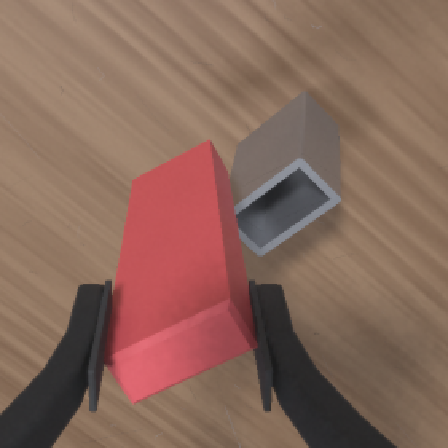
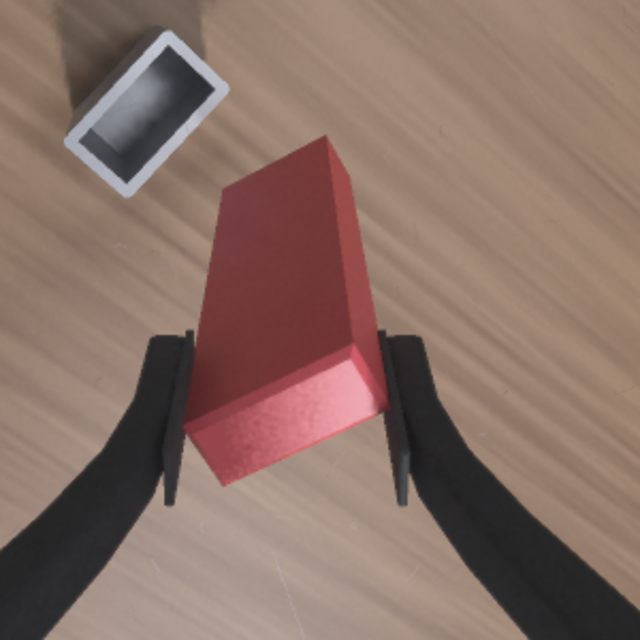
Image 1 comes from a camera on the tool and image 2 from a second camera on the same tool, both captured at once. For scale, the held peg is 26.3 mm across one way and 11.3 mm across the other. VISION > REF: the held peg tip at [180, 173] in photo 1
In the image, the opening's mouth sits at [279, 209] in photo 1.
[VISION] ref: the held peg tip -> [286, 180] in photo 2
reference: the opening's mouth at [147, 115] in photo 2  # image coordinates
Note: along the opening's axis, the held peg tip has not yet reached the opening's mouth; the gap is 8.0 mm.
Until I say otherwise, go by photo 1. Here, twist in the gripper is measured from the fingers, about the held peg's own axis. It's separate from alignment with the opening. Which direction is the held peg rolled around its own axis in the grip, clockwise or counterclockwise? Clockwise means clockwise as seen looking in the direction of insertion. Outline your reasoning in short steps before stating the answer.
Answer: Across its tip, its midline runs from [145, 191] to [215, 155]
Square in the fingers, that would run from [140, 173] to [219, 173]
So it's rolled about 29° counterclockwise
=> counterclockwise
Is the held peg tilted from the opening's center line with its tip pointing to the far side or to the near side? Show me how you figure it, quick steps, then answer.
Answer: Tip at [180, 173]
50 mm back along its center line: [180, 247]
If it were straight, that would be at [144, 274]
The difference has a component of 30.9 px to the near side
At about 3.31 px/mm, that's 30.9 / 3.31 = 9.3 mm
Its back end leans asin(9.3 / 50) = 11° that way, so its tip points to the far side
=> far side
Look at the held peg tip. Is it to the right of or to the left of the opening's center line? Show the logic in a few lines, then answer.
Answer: Tip at [180, 173], opening at [279, 209]
Gap along the axis ≈ 8.0 mm
Pushed straight in, it lands at [184, 161]
Its miss has a component of 102.8 px left
Scale that way ≈ 3.2 px/mm
Offset = 102.8 / 3.2 = 32.1 mm
=> left
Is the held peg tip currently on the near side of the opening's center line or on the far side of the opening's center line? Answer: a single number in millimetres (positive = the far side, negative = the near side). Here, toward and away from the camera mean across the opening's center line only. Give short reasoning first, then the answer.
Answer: Tip at [180, 173], opening at [279, 209]
Gap along the axis ≈ 8.0 mm
Pushed straight in, it lands at [184, 161]
Its miss has a component of 26.7 px to the near side
Scale that way ≈ 2.74 px/mm
Offset = 26.7 / 2.74 = 9.7 mm
=> -9.7
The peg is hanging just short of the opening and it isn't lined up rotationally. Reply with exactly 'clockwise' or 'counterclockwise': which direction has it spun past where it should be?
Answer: clockwise
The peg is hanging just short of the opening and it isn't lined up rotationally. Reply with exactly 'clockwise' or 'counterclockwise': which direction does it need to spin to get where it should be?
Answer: counterclockwise
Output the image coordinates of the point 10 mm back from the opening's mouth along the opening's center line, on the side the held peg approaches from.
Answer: [277, 227]
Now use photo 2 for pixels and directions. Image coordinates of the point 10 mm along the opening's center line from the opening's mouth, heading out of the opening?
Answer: [149, 120]
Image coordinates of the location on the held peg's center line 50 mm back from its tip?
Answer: [286, 277]
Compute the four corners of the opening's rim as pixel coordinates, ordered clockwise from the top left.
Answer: [168, 44], [216, 89], [126, 184], [77, 141]
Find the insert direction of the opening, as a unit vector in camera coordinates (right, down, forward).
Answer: [-0.17, -0.19, 0.97]
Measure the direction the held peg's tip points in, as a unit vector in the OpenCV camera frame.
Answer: [0.00, -0.35, 0.94]
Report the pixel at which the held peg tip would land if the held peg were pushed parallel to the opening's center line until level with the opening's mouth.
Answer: [280, 174]
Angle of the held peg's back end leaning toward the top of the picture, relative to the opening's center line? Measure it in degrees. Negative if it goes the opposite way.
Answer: -9
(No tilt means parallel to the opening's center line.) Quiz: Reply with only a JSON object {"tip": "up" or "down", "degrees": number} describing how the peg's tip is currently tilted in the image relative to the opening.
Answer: {"tip": "up", "degrees": 9}
